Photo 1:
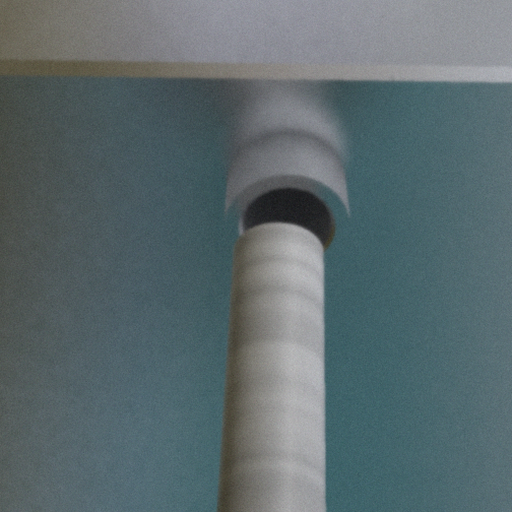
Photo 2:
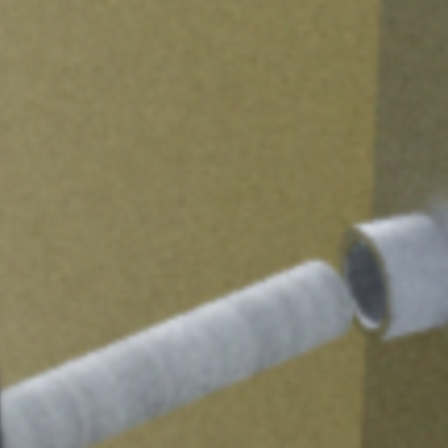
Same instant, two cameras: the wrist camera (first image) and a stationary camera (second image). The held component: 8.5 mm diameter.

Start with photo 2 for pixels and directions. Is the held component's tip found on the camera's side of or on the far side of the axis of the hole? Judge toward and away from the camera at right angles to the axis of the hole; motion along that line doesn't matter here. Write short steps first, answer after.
Photo 2: tip at (325, 298), hole at (364, 283)
Photo 1: tip at (278, 252), hole at (287, 227)
Let g be the gap along the axis, d the offset away from photo 2's camera, and s the offset downward in photo 2
s ≈ 0.6 mm
In photo 2 it looks 4.4 mm out along the axis: 0.9 g + 0.43 d = 4.4
In photo 1 it looks 2.3 mm out along the axis: 0.57 g - 0.71 d + 0.41 s = 2.3
Solving: g = 4.5 mm, d = 0.7 mm
Answer: far side
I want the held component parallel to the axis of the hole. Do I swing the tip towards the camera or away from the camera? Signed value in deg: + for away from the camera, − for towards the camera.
-11
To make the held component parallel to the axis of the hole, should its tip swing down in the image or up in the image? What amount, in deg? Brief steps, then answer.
Tip at (325, 298)
30 mm back along its center line: (101, 395)
If it were straight, that would be at (66, 358)
The difference has a component of 43.5 px down in the image
At about 9.9 px/mm, that's 43.5 / 9.9 = 4.4 mm
Its rear end leans asin(4.4 / 30) = 8° that way, so its tip points up in the image
Answer: 8° down
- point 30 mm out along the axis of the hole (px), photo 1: (292, 456)
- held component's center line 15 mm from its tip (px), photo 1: (274, 387)
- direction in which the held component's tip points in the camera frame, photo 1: [0.02, -0.74, 0.68]
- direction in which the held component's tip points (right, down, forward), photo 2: [0.78, -0.28, 0.55]
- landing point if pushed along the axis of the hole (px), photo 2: (363, 290)
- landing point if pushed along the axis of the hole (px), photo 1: (277, 225)
